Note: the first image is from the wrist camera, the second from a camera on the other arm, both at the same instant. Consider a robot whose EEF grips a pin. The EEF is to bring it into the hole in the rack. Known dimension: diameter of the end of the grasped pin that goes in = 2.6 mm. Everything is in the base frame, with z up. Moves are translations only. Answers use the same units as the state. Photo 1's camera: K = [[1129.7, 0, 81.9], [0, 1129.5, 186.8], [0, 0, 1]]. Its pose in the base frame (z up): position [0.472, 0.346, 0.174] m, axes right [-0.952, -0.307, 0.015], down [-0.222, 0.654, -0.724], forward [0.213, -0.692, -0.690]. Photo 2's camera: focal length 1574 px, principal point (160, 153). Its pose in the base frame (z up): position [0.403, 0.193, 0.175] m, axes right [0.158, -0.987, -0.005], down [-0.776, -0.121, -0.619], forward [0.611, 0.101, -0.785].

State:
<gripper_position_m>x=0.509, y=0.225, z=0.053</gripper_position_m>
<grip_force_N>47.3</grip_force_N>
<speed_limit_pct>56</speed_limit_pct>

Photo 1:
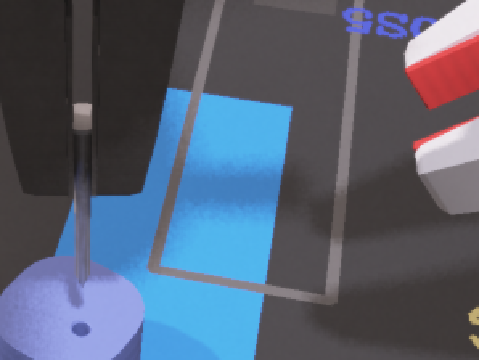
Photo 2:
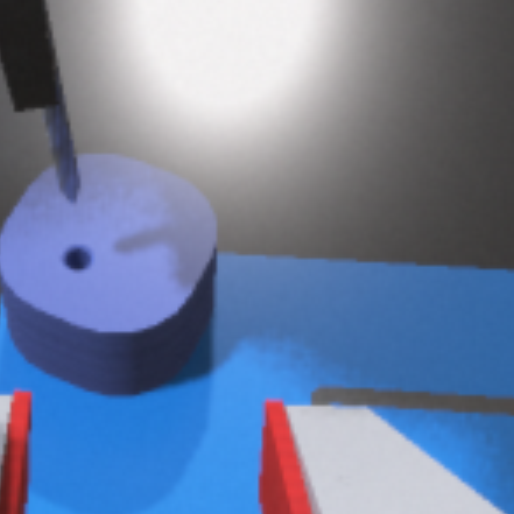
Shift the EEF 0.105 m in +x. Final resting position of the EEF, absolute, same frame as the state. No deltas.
x=0.614, y=0.225, z=0.053
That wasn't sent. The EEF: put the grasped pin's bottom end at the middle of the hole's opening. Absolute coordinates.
x=0.509, y=0.225, z=0.042
